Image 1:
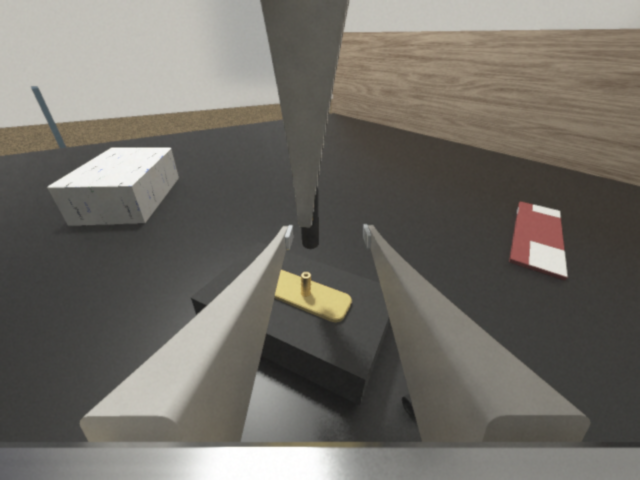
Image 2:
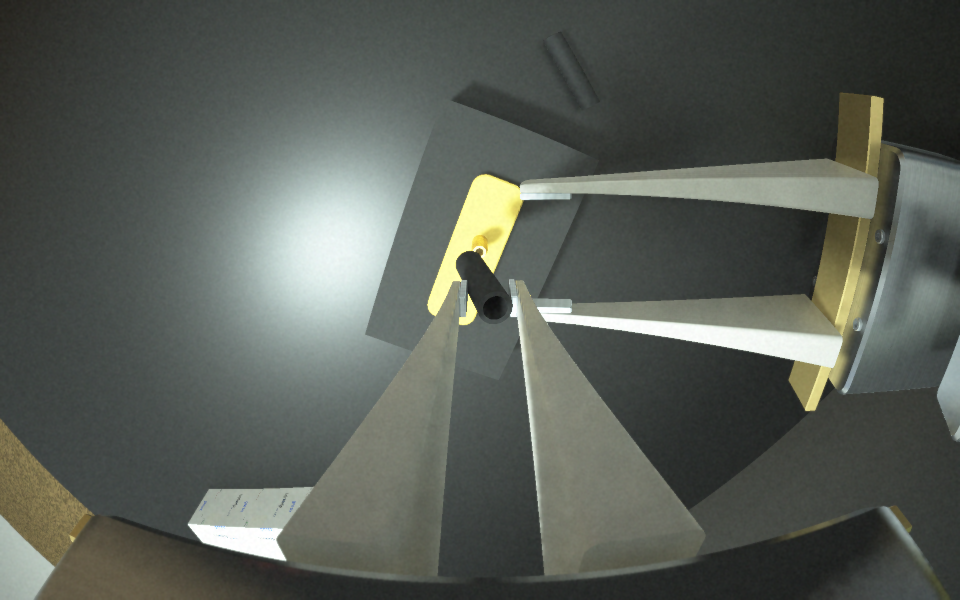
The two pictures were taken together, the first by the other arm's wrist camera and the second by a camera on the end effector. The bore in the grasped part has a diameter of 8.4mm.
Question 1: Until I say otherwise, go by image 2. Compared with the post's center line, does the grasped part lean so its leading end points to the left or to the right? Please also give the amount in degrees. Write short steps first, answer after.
Leading end at [469, 263]
30 mm back along its center line: [485, 290]
If it were straight, that would be at [466, 289]
The difference has a component of 19.2 px to the right
At about 2.82 px/mm, that's 19.2 / 2.82 = 6.8 mm
Its back end leans asin(6.8 / 30) = 13° that way, so its leading end points to the left
Answer: 13 degrees left

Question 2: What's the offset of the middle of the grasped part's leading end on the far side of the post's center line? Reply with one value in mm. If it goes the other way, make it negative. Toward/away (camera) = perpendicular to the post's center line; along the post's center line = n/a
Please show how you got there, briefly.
Image 2: leading end at [469, 263], post at [479, 252]
Image 1: leading end at [310, 243], post at [306, 275]
Let g be the gap along the axis, d the offset away from image 2's camera, and s the offset to the right in image 2
s ≈ -4.2 mm
In image 2 it looks 5.1 mm out along the axis: 0.28 g + 0.96 d + 0.03 s = 5.1
In image 1 it looks 21.8 mm out along the axis: 0.75 g + 0.14 d - 0.65 s = 21.8
Solving: g = 25.8 mm, d = -2.1 mm
Answer: -2.1

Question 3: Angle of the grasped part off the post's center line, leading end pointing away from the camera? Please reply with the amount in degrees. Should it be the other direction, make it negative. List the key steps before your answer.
Leading end at [469, 263]
30 mm back along its center line: [485, 290]
If it were straight, that would be at [466, 289]
The difference has a component of 0.2 px further from the camera
At about 2.63 px/mm, that's 0.2 / 2.63 = 0.1 mm
Its back end leans asin(0.1 / 30) = 0° that way
Answer: 0

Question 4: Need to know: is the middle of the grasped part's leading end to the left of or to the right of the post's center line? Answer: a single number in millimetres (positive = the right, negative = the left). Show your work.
Leading end at [469, 263], post at [479, 252]
Gap along the axis ≈ 25.9 mm
Pushed straight on, it lands at [471, 247]
Its miss has a component of 8.8 px to the left
Scale that way ≈ 2.11 px/mm
Offset = 8.8 / 2.11 = 4.2 mm
Answer: -4.2

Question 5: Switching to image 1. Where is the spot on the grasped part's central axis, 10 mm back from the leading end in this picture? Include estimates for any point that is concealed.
[310, 232]

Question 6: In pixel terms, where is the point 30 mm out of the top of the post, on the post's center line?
[306, 241]

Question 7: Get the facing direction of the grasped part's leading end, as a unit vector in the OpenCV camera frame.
[0.00, 0.68, 0.73]

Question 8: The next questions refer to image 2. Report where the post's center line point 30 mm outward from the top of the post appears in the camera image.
[478, 272]

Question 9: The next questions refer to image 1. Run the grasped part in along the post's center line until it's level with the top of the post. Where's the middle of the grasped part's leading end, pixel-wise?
[310, 271]

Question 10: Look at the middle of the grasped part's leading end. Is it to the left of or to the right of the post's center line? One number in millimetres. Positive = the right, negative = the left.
3.0

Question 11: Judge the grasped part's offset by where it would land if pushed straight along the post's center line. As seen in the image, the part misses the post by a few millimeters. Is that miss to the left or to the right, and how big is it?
To the right, 3.0 mm
